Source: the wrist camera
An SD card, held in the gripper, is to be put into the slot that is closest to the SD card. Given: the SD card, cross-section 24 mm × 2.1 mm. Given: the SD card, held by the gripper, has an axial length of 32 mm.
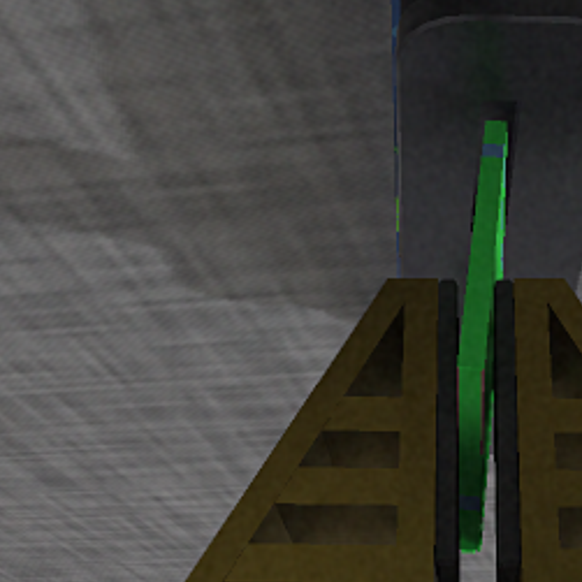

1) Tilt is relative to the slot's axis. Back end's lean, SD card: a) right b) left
b

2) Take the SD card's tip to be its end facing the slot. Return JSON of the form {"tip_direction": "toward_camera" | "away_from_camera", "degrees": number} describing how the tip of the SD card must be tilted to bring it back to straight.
{"tip_direction": "toward_camera", "degrees": 18.1}

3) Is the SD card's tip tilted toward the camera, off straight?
No.

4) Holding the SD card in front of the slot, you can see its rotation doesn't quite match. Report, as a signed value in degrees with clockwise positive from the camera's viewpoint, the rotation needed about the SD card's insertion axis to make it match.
+2.6 degrees

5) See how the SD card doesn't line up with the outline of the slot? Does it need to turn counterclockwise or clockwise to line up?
clockwise
